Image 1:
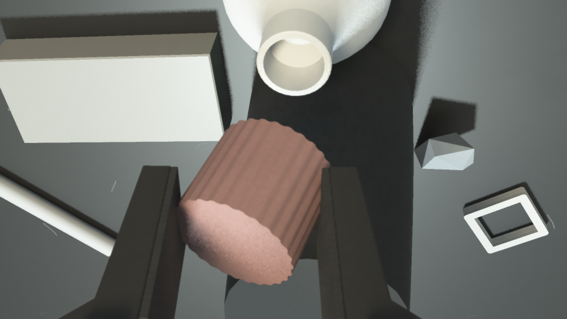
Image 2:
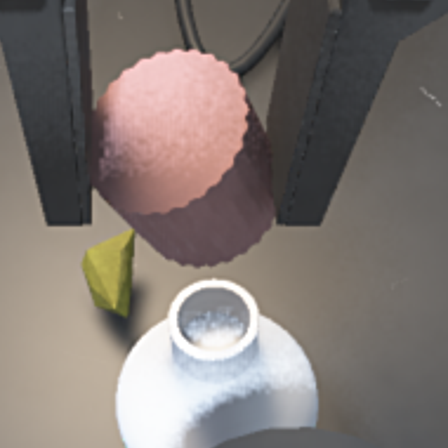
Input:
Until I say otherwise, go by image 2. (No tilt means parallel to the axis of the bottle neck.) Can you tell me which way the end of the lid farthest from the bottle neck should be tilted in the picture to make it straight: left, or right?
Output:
Right

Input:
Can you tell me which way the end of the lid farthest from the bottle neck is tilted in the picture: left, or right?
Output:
Left

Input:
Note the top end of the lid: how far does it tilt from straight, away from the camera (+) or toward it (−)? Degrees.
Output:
-10.1°

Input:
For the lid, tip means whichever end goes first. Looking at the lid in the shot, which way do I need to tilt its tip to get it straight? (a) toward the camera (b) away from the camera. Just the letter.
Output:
a

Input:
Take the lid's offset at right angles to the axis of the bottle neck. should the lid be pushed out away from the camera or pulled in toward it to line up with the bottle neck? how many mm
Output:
pulled in toward the camera, 1 mm
